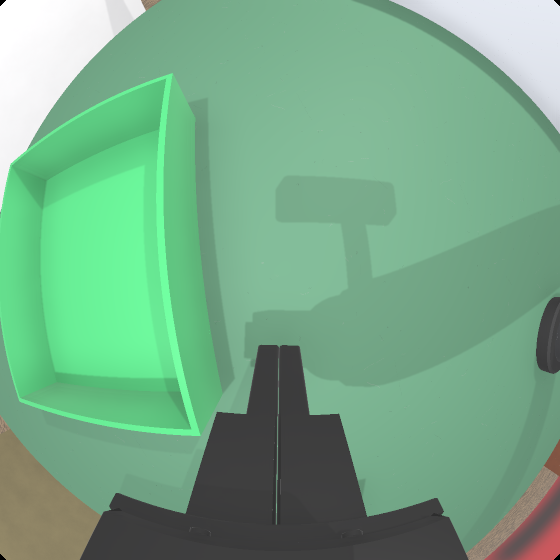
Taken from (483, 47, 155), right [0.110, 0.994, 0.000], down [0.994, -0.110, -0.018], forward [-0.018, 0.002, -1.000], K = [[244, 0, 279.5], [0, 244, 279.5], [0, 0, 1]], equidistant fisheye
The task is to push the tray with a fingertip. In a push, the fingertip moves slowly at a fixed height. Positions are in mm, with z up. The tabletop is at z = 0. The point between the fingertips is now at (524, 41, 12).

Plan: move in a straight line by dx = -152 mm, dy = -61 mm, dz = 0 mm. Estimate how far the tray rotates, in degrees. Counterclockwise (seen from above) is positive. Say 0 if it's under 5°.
13
